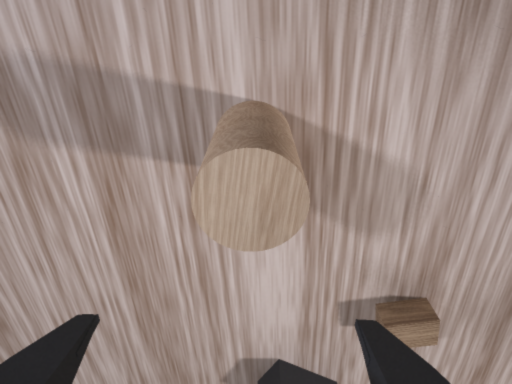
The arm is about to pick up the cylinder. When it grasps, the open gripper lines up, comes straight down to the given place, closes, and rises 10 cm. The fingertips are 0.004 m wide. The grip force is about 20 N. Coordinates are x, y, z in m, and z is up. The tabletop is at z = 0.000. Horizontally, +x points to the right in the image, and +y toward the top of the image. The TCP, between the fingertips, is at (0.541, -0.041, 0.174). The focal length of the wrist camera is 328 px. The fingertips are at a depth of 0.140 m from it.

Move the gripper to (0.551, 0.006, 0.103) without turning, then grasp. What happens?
It slips out as the fingers close.

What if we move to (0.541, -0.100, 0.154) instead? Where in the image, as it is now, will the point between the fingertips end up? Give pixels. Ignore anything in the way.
(234, 365)

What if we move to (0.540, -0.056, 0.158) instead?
(230, 314)

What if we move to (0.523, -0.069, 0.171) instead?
(193, 357)
